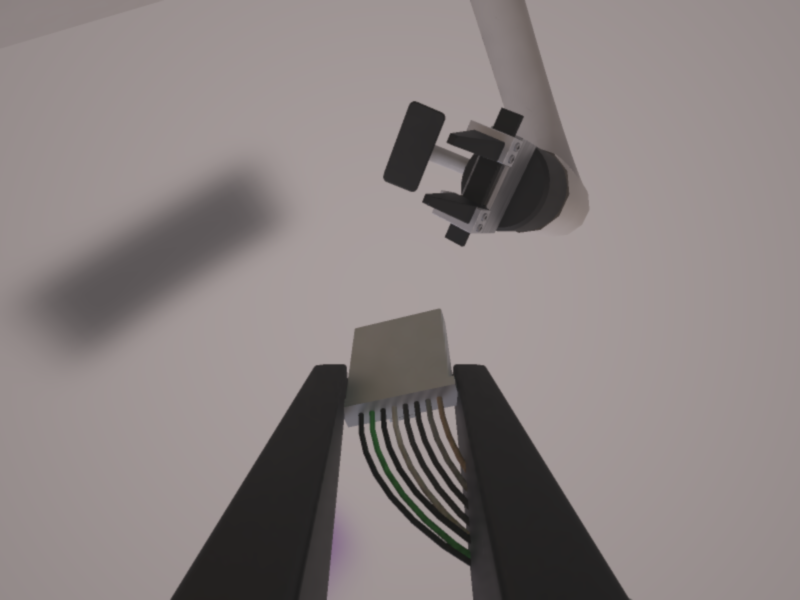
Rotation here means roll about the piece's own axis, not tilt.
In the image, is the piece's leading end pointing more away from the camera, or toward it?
Away
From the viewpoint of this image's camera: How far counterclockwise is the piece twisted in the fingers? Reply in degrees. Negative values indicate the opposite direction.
16
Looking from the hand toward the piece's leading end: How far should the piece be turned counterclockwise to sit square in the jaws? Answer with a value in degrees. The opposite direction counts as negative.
-16
